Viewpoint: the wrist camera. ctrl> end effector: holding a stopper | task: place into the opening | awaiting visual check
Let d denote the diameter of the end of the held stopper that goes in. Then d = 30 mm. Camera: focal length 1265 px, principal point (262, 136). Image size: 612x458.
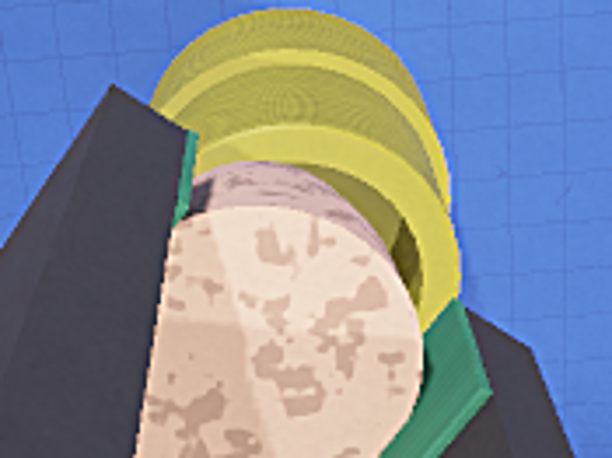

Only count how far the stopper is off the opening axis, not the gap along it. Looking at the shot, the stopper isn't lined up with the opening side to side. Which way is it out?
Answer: Left
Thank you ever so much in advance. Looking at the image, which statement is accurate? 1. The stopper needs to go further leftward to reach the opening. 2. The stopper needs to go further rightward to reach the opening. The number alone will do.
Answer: 2
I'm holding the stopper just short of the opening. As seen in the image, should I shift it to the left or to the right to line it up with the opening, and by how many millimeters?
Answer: To the right, 4.2 mm
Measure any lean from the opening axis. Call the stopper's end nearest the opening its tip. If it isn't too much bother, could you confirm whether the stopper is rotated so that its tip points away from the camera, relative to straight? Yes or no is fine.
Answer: Yes
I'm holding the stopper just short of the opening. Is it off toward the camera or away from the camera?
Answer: It's off toward the camera.
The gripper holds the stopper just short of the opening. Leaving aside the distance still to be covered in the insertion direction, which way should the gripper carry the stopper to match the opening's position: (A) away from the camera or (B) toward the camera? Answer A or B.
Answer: A
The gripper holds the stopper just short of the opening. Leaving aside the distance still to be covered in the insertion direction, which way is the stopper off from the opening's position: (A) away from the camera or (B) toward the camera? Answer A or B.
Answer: B
